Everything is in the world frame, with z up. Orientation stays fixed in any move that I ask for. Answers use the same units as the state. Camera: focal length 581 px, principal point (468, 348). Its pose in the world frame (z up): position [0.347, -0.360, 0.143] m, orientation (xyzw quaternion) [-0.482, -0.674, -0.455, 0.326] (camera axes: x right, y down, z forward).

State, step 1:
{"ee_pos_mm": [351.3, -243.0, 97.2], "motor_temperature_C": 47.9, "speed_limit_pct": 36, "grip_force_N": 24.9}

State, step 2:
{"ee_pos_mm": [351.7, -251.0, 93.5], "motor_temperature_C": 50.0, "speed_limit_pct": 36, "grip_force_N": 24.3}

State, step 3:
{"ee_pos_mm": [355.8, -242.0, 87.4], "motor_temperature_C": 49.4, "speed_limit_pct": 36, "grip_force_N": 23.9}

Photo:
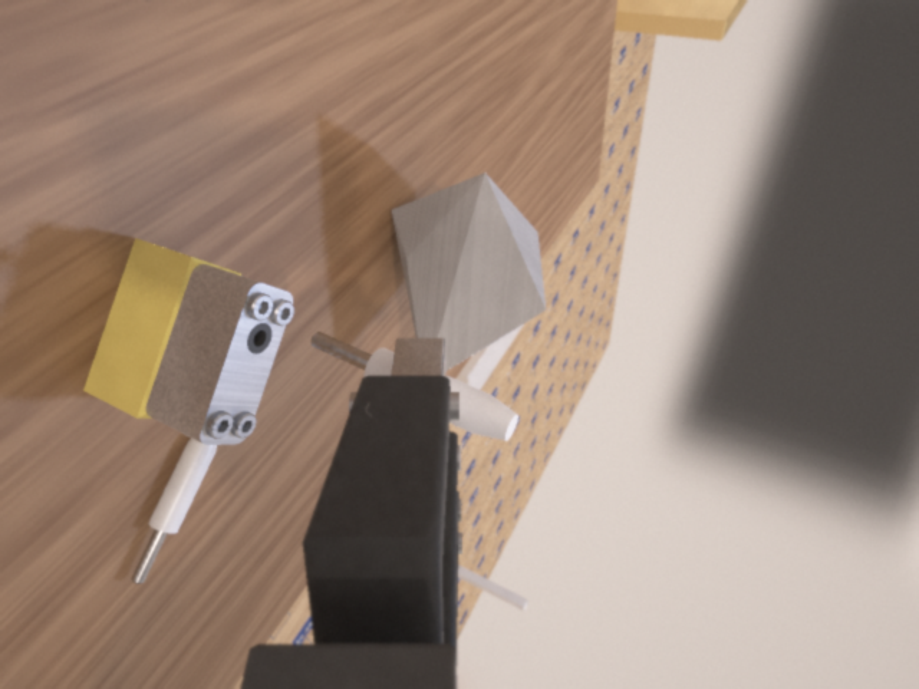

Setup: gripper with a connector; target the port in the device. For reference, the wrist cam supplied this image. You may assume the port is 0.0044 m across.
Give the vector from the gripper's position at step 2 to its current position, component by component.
[4.1, 9.0, -6.1]
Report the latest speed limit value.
36%
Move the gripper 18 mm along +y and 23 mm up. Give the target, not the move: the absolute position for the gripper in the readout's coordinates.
[355.8, -224.0, 110.4]
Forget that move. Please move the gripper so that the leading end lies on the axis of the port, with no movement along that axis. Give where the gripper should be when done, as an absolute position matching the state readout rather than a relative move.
[360.7, -241.0, 87.4]
